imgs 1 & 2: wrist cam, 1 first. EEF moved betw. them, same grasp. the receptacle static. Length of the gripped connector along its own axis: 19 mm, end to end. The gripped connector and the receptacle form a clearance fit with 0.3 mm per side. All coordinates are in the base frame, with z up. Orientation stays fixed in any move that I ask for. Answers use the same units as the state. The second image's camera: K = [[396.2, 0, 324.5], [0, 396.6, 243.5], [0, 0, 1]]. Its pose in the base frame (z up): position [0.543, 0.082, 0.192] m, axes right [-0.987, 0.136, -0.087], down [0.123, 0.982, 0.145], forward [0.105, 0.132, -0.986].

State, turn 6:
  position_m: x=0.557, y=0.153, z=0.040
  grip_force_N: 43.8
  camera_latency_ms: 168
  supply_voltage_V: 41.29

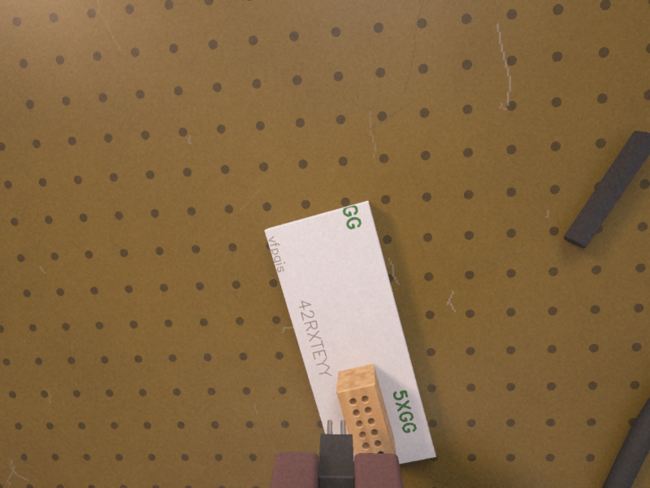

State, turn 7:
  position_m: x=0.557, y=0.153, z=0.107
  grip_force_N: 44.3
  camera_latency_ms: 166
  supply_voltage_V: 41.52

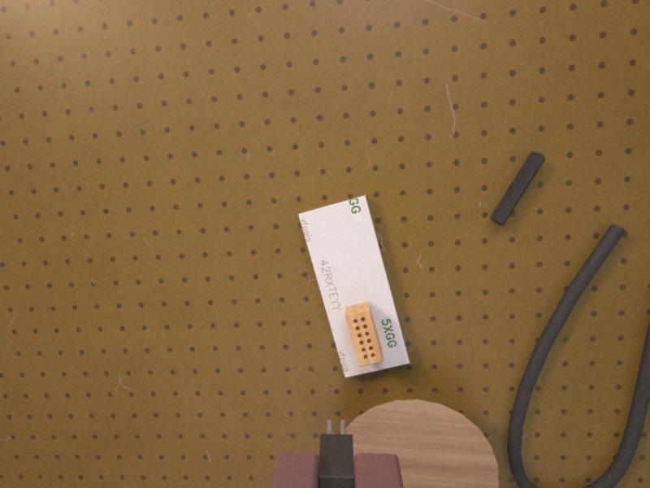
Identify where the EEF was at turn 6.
x=0.557, y=0.153, z=0.040

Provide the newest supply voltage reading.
41.52 V
